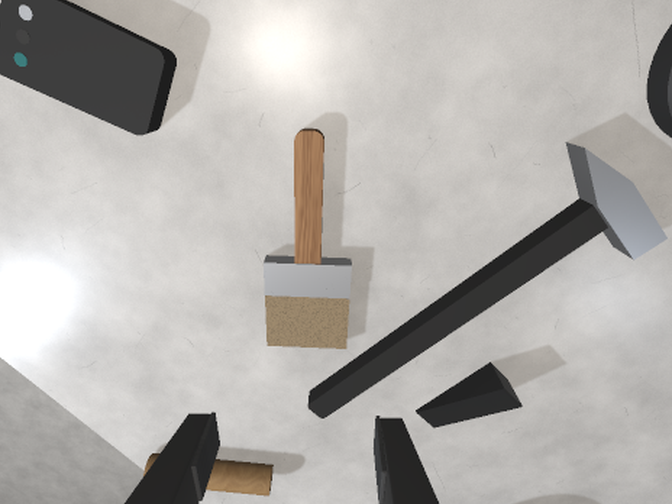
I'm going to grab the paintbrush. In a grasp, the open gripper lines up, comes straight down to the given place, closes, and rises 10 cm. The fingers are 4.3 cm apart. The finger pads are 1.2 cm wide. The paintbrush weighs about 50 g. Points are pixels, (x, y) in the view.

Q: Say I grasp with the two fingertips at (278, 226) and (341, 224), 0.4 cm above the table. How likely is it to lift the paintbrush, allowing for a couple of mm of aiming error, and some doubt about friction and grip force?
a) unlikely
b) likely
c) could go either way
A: b
